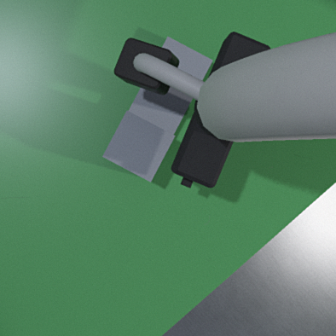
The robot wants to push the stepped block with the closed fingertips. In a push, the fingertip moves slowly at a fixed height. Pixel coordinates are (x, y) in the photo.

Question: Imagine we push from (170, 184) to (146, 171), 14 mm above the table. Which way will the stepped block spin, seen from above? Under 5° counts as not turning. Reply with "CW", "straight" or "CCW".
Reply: CW
